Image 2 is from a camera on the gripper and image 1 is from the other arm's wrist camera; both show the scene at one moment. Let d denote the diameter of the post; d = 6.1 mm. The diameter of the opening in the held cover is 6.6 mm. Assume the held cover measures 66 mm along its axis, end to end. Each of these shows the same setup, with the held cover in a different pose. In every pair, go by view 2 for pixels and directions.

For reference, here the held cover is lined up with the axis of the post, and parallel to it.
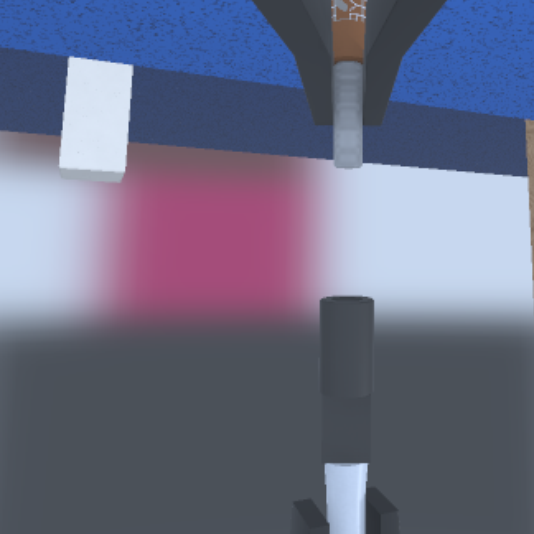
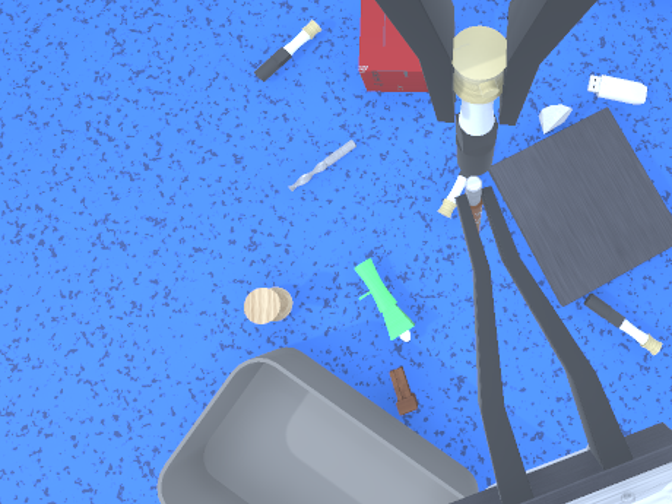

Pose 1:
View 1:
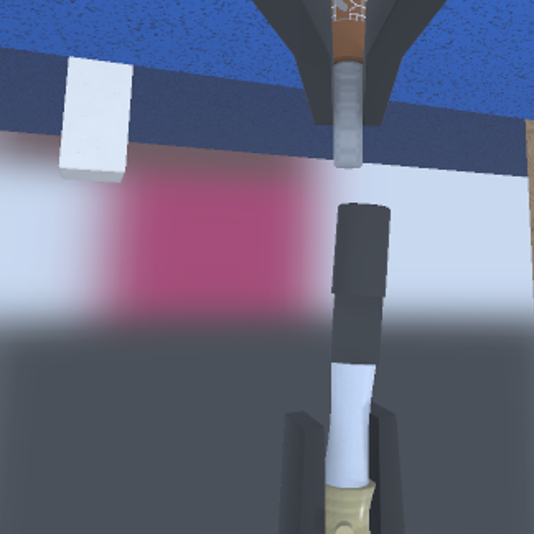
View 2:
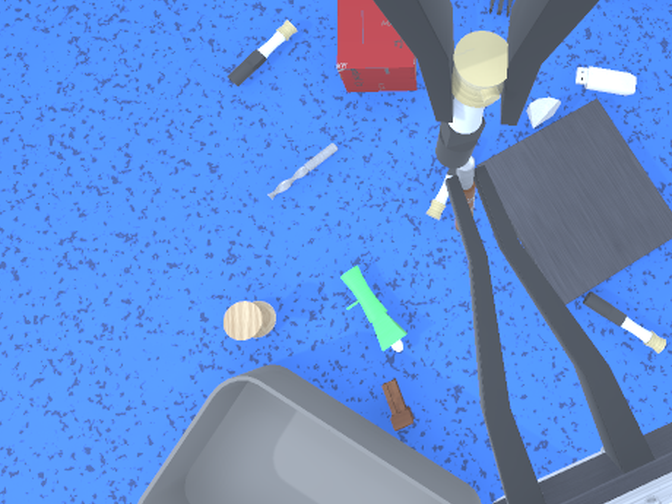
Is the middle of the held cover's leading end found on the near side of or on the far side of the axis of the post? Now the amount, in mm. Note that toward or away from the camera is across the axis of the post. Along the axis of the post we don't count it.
Far side, 0.3 mm

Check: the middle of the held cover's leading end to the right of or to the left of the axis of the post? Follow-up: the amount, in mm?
Left, 4.0 mm

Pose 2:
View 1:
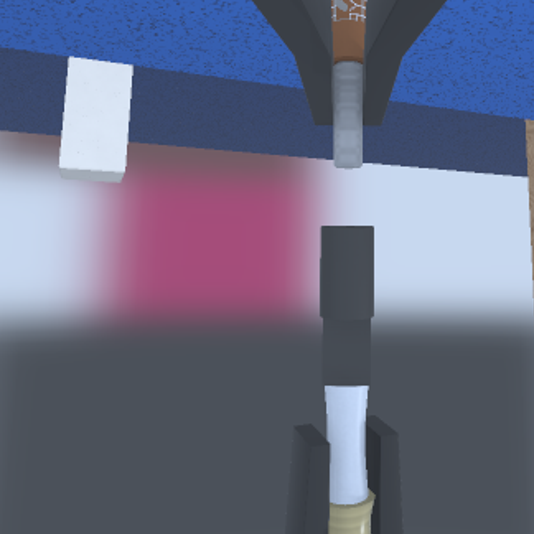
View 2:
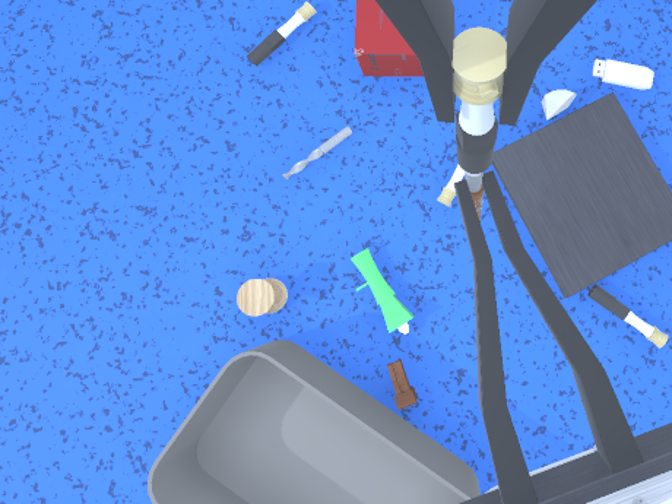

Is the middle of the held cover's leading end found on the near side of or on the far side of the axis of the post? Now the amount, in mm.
Near side, 0.2 mm

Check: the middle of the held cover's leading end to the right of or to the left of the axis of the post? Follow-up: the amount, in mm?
Right, 0.1 mm

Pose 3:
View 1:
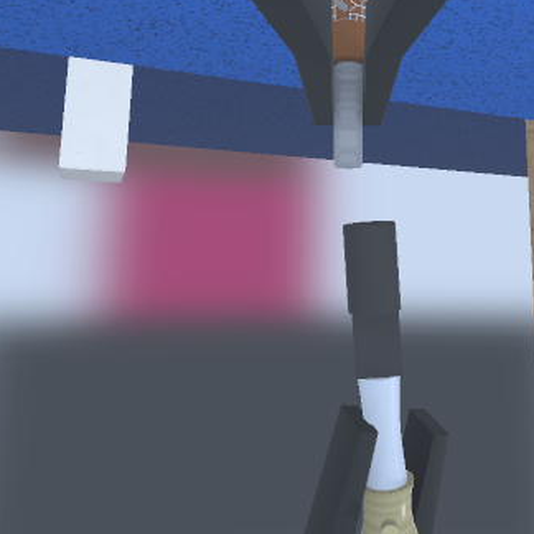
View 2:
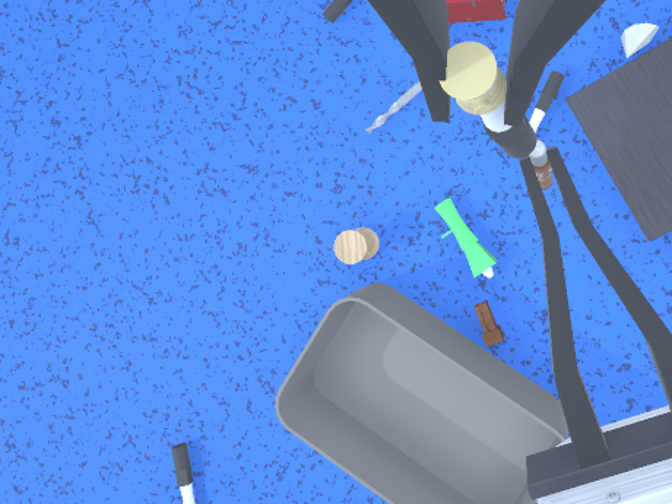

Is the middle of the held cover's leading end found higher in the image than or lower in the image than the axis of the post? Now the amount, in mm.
Higher, 0.4 mm

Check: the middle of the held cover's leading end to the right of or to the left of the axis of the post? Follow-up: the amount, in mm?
Left, 5.0 mm

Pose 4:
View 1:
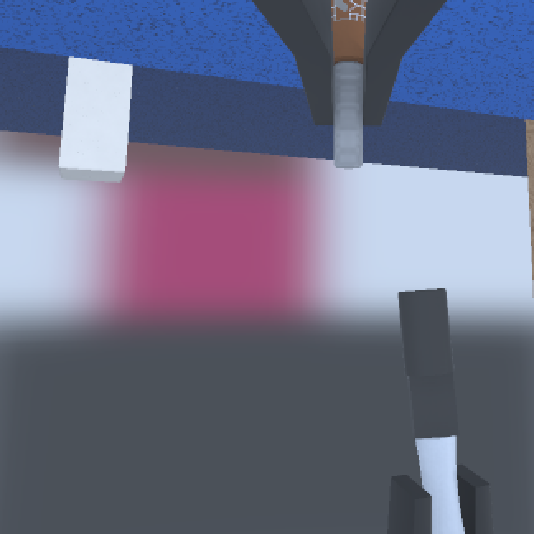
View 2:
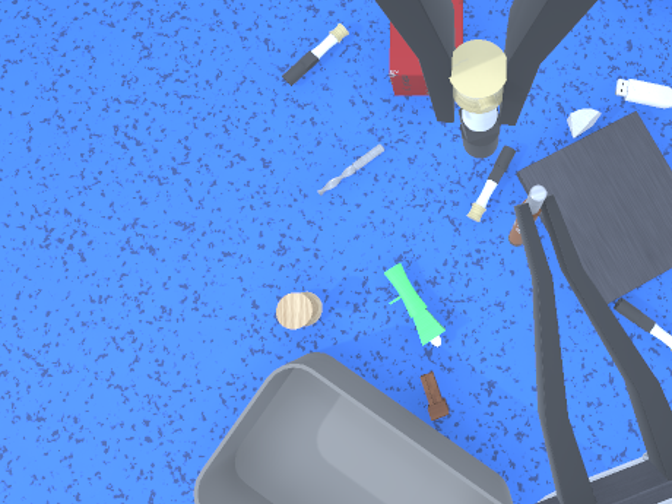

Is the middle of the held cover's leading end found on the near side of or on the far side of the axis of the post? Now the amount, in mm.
Far side, 3.4 mm

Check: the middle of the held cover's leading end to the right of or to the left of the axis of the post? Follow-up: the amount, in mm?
Left, 23.3 mm
